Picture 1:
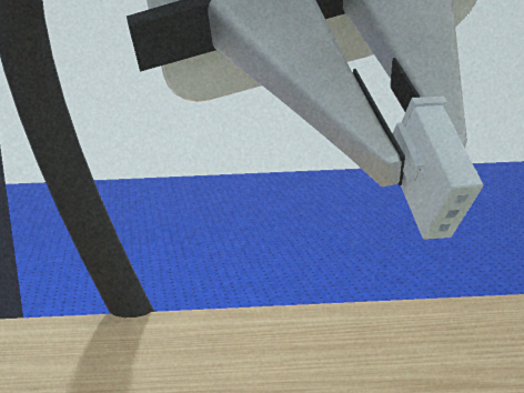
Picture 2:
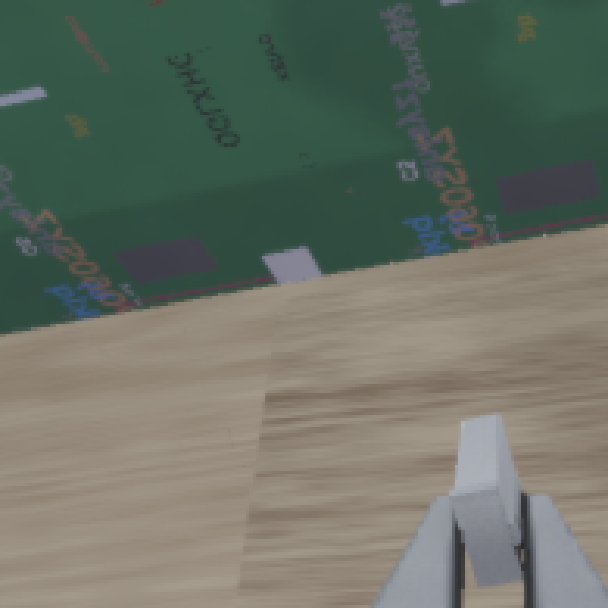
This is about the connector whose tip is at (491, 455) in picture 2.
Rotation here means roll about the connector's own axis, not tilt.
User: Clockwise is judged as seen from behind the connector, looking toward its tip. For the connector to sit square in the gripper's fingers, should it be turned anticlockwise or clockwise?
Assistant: clockwise
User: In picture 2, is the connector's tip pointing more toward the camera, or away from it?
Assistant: away
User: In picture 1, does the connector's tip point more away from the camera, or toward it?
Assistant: toward
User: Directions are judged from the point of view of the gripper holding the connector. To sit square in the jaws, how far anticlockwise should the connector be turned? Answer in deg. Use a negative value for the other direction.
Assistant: -14
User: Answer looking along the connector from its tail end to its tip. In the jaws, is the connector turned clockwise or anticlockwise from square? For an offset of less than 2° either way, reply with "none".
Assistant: anticlockwise
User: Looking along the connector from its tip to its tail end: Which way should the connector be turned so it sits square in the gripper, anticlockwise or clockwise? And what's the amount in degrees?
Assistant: anticlockwise, 14°
